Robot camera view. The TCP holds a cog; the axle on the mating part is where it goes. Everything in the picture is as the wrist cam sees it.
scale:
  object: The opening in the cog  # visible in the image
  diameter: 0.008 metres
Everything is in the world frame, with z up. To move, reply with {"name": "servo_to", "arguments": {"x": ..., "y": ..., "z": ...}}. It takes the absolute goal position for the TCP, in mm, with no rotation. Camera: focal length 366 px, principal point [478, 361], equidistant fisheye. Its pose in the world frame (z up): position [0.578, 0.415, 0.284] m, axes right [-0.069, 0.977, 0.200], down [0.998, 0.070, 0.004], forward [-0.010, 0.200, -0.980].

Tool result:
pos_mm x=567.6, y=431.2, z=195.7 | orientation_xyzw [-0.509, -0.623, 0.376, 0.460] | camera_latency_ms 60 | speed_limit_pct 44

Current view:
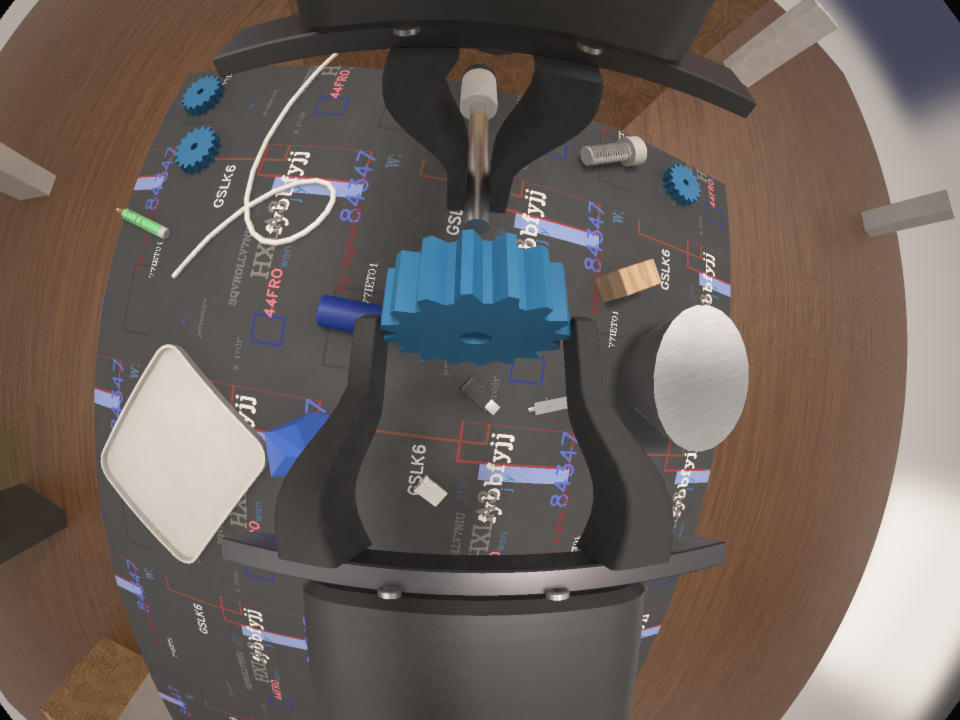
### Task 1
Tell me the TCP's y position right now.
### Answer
431.2
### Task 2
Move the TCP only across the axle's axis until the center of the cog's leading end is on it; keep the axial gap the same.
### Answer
{"name": "servo_to", "arguments": {"x": 567.5, "y": 431.1, "z": 196.0}}
